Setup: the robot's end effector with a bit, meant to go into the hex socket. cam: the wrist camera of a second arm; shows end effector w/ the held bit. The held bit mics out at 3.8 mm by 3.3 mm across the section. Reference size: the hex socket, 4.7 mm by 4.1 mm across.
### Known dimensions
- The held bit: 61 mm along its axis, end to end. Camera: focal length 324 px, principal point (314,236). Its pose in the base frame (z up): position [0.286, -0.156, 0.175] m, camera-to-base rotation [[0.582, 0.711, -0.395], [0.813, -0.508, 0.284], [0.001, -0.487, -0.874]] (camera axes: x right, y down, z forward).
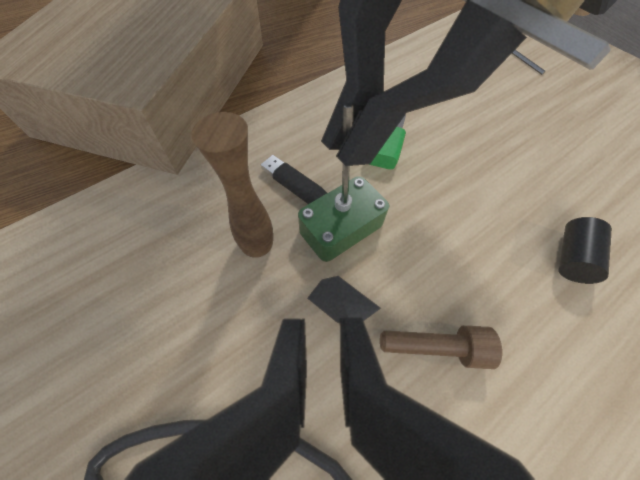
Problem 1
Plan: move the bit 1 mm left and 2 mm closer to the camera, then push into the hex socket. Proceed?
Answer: Not yet. That move goes the wrong way. Swing the bit's upper end 4 deg right and 4 deg closer to the camera, pivoting on its tip. Move the bit 1 mm left and 2 mm farther from the camera. Then slide it straight in.

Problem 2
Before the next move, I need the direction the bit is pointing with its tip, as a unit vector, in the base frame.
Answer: [0.10, 0.00, -1.00]

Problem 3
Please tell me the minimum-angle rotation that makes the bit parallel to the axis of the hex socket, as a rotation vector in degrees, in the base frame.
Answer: [0, 6, 0]

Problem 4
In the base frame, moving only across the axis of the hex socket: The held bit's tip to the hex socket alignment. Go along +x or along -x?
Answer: -x

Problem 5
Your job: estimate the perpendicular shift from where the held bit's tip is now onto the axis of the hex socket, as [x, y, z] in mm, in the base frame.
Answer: [-2.0, 0.7, 0.0]

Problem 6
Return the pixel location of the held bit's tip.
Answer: (344,201)

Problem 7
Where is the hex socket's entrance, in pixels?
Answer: (343,199)

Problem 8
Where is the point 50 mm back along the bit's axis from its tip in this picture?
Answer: (347,127)

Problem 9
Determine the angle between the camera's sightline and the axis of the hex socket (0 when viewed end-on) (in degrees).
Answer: 36 deg

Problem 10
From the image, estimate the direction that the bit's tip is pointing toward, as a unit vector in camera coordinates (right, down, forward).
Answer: [0.05, 0.56, 0.83]

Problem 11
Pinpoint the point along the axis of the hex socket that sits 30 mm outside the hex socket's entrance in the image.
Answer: (348,162)

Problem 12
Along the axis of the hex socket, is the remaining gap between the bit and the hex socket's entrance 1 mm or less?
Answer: Yes

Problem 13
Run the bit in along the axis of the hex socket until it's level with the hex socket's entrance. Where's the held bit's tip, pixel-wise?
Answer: (344,201)
